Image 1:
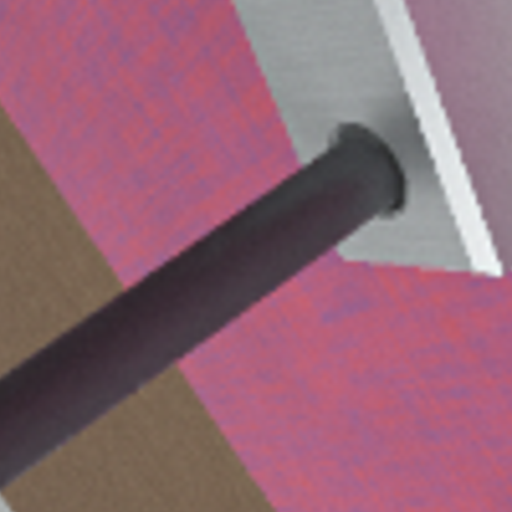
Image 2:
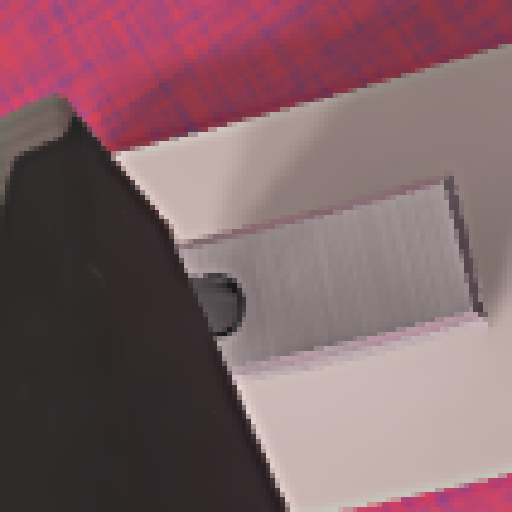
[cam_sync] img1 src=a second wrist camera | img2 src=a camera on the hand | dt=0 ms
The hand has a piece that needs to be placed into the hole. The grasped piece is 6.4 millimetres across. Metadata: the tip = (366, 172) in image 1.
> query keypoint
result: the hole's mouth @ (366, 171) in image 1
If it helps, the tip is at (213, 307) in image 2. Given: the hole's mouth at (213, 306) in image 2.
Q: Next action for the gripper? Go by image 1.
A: It's lined up and straight, so guide it straight in.
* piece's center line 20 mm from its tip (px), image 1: (173, 310)
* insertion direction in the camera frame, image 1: [0.76, -0.56, 0.33]
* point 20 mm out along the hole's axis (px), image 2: (169, 296)
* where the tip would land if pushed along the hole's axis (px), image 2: (214, 308)
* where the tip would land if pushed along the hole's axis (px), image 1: (368, 171)
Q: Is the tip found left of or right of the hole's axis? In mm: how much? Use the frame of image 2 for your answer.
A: 0.0 mm
